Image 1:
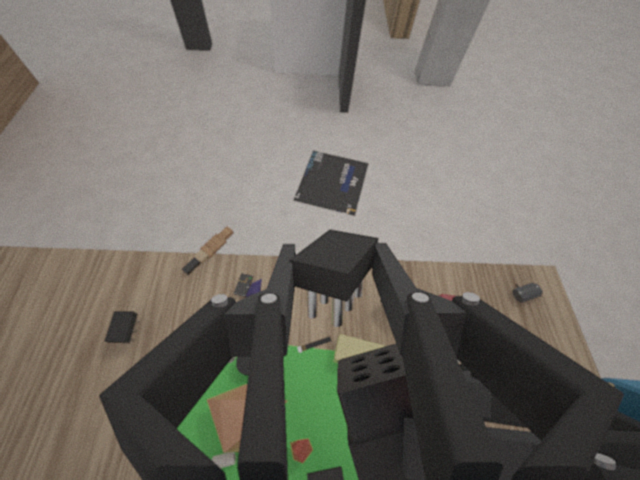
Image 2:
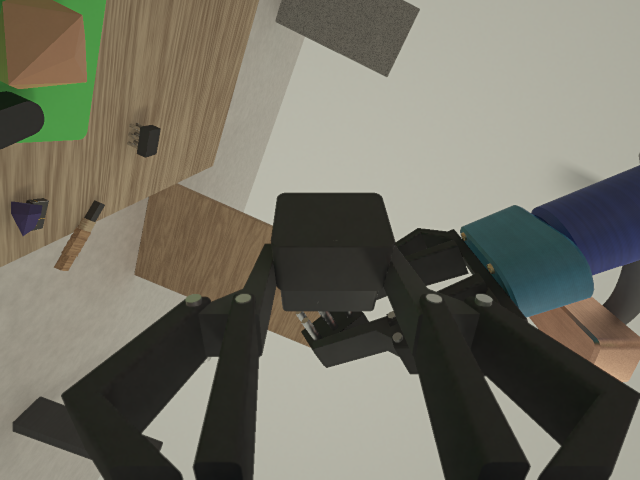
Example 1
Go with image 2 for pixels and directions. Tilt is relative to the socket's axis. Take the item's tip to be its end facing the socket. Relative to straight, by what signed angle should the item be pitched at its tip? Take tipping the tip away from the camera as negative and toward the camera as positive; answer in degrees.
+17°
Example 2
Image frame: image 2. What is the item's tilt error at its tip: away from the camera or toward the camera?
The tip is off by 17° away from the camera.
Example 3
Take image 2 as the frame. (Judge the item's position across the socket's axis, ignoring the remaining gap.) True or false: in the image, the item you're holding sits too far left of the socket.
True
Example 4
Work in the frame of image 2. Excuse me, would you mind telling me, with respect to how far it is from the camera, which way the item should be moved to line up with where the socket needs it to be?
Nearer the camera
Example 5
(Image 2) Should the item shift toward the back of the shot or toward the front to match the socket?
Toward the front
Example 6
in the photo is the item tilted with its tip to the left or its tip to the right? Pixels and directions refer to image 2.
left
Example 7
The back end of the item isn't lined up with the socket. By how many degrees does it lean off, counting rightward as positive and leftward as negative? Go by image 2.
+31°
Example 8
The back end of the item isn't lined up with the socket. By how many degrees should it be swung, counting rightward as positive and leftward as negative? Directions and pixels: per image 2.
-31°
